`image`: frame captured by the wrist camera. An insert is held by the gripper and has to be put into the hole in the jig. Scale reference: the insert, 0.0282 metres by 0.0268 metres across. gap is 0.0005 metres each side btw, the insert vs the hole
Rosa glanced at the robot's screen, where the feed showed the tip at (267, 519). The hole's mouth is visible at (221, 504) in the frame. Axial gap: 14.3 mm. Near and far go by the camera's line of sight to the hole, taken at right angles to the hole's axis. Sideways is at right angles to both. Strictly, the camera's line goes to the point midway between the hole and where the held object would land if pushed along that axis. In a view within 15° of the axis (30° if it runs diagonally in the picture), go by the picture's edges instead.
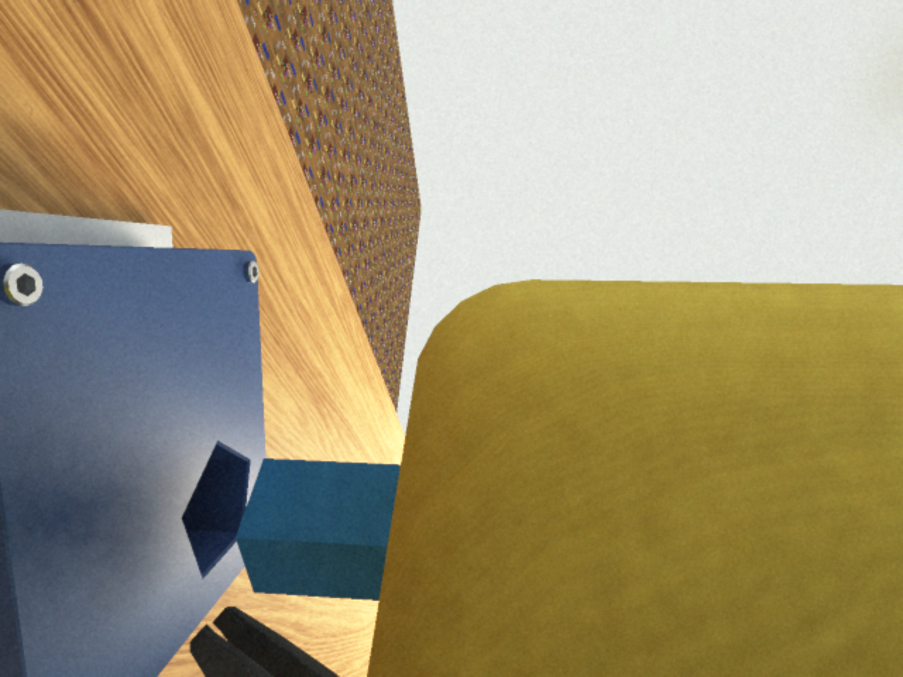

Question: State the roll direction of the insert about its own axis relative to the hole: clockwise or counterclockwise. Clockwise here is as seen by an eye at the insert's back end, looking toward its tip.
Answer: counterclockwise

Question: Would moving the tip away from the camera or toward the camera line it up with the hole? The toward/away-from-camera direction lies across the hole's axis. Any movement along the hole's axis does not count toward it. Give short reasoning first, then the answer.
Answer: Tip at (267, 519), hole at (221, 504)
Gap along the axis ≈ 14.3 mm
Pushed straight in, it lands at (207, 516)
Its miss has a component of 12.1 px toward the camera
Scale that way ≈ 2.14 px/mm
Offset = 12.1 / 2.14 = 5.7 mm
Answer: away

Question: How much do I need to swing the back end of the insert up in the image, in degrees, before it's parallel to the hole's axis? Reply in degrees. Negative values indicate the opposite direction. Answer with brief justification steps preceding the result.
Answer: Tip at (267, 519)
20 mm back along its center line: (354, 524)
If it were straight, that would be at (354, 524)
The difference has a component of 0.0 px down in the image
At about 4.8 px/mm, that's 0.0 / 4.8 = 0.0 mm
Its back end leans asin(0.0 / 20) = 0° that way
Answer: 0
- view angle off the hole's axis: 63°
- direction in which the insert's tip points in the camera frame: [-1.00, -0.03, 0.07]
